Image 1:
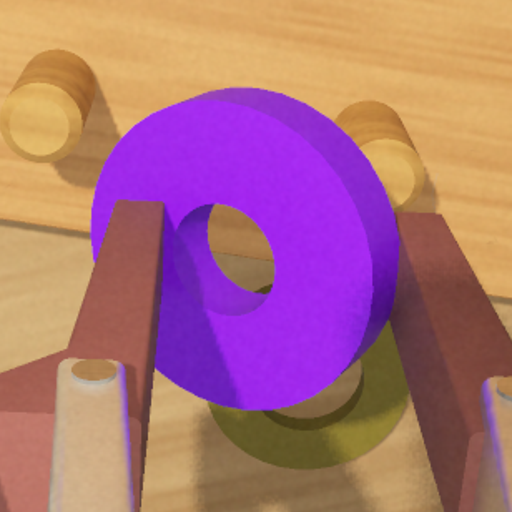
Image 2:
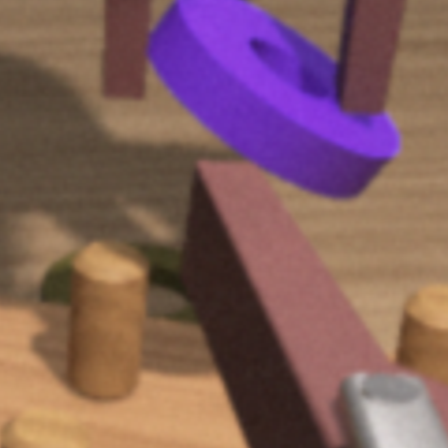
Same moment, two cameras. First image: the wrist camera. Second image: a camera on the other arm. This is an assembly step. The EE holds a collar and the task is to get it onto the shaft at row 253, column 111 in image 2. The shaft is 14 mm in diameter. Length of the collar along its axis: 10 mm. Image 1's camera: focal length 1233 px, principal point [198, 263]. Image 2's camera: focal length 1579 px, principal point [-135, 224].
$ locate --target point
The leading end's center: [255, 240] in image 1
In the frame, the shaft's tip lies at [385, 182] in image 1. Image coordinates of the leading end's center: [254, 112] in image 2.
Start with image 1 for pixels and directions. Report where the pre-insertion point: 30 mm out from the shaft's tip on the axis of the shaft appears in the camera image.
[410, 247]

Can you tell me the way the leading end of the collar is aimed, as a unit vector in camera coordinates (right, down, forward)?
[0.51, -0.30, 0.80]

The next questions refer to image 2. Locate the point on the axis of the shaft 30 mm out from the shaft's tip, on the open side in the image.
[122, 103]

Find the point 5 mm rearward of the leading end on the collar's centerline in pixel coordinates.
[272, 90]

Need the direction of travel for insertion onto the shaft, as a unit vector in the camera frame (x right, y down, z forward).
[0.01, 0.89, 0.45]

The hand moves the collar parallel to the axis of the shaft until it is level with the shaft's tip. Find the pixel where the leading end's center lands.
[237, 264]

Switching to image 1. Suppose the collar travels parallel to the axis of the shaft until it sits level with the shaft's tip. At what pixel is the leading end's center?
[250, 175]

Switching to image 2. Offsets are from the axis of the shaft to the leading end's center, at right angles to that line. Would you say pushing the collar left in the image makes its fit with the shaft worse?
No
